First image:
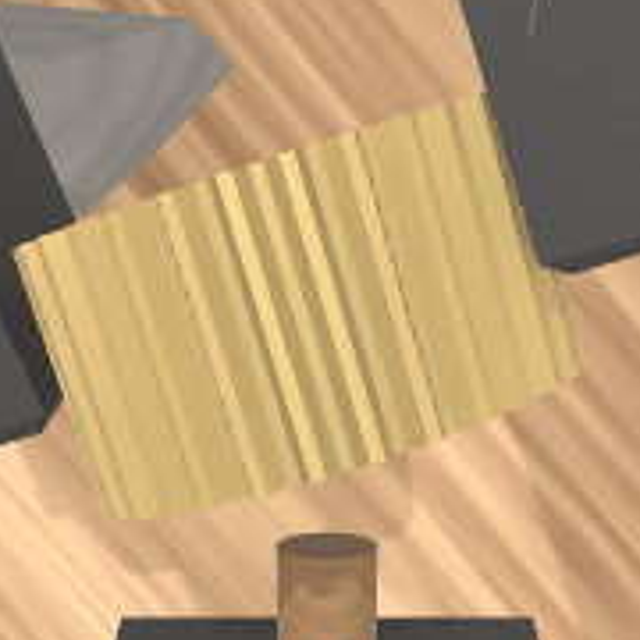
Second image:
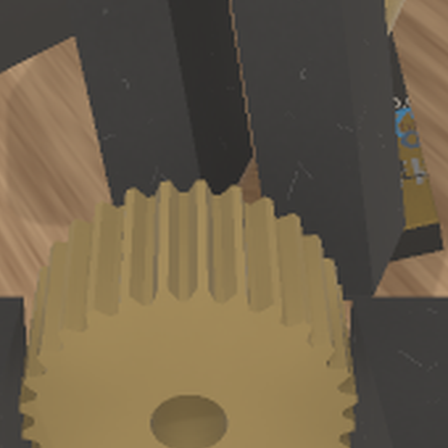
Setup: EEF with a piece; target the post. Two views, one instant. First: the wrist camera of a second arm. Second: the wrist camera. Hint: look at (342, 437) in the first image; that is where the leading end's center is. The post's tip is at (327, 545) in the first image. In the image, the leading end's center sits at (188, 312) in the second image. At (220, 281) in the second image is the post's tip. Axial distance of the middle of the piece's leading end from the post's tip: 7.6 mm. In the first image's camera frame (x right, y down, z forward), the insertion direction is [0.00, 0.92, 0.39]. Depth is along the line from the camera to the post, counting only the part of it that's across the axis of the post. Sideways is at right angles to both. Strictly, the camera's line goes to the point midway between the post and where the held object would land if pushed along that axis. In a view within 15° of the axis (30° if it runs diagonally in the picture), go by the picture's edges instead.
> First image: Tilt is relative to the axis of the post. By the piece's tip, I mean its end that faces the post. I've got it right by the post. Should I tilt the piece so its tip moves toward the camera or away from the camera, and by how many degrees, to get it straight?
Tip away from the camera, 5°
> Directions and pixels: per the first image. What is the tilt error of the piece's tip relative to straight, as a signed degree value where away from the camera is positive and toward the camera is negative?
-5°
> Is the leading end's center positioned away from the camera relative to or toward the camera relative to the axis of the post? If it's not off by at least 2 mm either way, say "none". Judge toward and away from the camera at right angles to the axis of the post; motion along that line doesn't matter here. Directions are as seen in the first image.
none
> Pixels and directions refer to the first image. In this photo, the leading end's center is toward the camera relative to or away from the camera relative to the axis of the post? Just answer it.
Toward
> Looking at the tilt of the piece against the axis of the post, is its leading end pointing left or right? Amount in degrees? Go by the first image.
17 degrees right
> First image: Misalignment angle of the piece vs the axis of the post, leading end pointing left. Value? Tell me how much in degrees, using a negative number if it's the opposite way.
-17
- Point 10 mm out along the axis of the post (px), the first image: (327, 397)
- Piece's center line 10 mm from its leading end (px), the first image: (296, 285)
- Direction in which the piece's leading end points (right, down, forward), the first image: [0.30, 0.91, 0.30]
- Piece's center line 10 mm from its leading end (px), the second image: (188, 373)
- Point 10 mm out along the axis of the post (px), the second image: (193, 334)
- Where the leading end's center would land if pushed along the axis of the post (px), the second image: (209, 272)
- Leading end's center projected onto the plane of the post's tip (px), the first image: (342, 550)
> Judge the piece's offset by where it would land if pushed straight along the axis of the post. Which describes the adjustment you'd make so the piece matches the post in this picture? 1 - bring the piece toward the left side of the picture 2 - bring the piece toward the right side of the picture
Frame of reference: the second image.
2
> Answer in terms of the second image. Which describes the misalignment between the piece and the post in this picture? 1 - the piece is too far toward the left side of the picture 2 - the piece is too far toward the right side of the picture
1
